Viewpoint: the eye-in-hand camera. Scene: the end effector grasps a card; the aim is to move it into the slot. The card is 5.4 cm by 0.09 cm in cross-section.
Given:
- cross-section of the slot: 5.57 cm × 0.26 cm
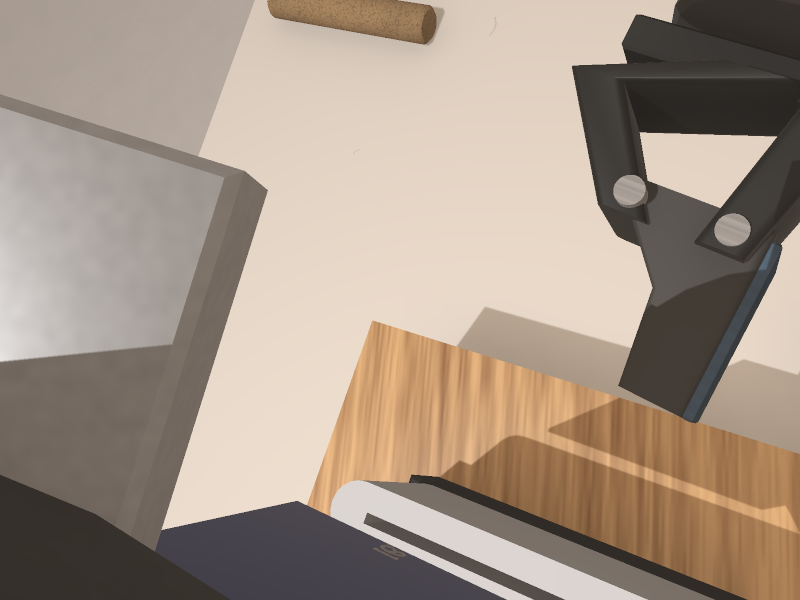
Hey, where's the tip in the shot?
[413, 557]
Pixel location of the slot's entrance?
[473, 565]
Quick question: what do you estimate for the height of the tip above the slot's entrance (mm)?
29.2 mm
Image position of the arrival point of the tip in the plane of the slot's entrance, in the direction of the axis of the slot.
[460, 548]
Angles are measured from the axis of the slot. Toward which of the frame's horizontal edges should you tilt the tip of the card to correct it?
Toward the bottom edge
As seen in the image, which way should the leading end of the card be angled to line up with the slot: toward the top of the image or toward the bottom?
bottom
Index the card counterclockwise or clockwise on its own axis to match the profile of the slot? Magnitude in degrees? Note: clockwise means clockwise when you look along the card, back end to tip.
counterclockwise, 1 degree
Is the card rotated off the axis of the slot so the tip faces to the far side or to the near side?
near side
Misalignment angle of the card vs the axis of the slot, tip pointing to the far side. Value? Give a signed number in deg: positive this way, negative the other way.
-3
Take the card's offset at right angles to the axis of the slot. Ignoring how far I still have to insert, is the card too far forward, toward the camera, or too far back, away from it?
It's too far back.
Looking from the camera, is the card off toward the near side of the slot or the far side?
Far side
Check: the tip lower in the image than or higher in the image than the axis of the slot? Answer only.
higher
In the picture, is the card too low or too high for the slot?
It's too high in the picture.
